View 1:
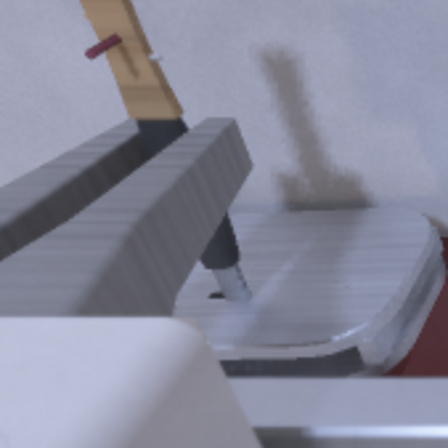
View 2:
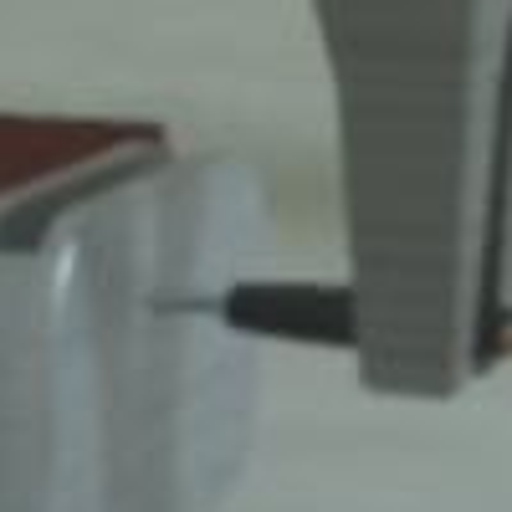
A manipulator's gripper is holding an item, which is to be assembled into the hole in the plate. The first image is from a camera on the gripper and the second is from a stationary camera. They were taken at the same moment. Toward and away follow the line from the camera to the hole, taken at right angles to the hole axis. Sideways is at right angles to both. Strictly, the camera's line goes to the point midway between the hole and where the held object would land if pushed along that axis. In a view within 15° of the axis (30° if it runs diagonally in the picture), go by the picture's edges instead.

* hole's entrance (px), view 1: (221, 294)
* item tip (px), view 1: (239, 299)
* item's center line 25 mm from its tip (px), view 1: (186, 180)
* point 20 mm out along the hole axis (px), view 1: (168, 203)
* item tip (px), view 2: (152, 296)
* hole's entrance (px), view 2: (163, 305)
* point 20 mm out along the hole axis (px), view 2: (360, 321)
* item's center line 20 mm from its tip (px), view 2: (346, 316)
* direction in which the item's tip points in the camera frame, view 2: [-0.86, -0.11, 0.49]
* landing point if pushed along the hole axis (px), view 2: (149, 296)
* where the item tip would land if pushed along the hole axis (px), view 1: (240, 300)

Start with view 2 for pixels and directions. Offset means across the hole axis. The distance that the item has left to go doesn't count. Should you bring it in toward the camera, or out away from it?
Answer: Out away from it

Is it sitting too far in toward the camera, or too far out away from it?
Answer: Too far in toward the camera

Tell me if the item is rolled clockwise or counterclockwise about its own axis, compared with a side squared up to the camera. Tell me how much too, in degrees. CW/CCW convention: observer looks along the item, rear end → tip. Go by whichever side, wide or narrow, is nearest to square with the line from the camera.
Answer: Can't tell exactly from this view: somewhere between 2 degrees counterclockwise and 55 degrees counterclockwise. I'd look again from closer, or from another side.

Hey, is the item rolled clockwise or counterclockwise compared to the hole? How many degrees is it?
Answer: Unclear from this view: somewhere between 23 degrees clockwise and 7 degrees counterclockwise. A closer look or another angle would help.

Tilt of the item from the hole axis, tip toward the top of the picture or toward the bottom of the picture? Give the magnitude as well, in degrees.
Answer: up, 1 degree

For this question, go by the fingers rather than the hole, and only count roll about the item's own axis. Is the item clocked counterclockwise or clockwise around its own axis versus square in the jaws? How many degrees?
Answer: Hard to tell from this view: somewhere between 6 degrees clockwise and 25 degrees counterclockwise. I'd look again from closer, or from another side.

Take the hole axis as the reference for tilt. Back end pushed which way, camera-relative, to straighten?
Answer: Away from the camera.

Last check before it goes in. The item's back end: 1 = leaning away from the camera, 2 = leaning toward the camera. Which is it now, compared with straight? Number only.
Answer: 2

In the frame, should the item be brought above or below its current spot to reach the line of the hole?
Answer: Below

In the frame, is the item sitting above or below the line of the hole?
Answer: Above
